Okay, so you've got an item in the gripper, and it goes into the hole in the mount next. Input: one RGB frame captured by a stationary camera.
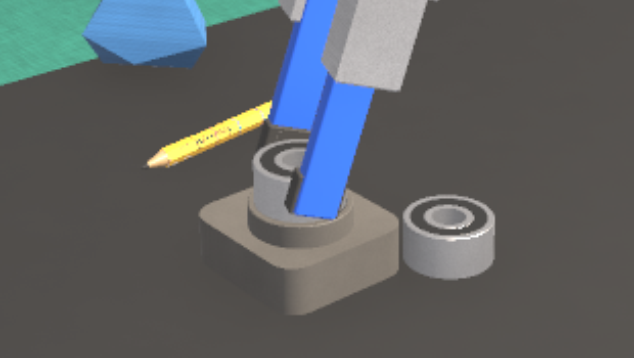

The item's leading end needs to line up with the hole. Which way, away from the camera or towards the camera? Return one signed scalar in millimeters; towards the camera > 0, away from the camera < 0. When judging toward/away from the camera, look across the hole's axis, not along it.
0
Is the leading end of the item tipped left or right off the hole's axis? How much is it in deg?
0°
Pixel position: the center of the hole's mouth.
[300, 200]
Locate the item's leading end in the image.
[300, 200]
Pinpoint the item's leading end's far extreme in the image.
[299, 178]
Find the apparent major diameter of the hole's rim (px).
94 px
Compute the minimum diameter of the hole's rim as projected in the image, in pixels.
45 px
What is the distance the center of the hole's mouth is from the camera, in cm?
63.4 cm
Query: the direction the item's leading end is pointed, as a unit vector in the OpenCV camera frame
[0.02, 0.92, 0.38]
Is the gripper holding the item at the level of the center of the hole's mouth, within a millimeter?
Yes
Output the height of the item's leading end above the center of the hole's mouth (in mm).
0 mm
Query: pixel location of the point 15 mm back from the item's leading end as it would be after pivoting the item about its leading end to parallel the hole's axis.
[299, 163]
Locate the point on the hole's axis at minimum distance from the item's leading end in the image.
[300, 200]
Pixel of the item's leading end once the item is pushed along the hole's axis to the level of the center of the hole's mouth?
[300, 200]
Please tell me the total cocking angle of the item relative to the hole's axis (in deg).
0°
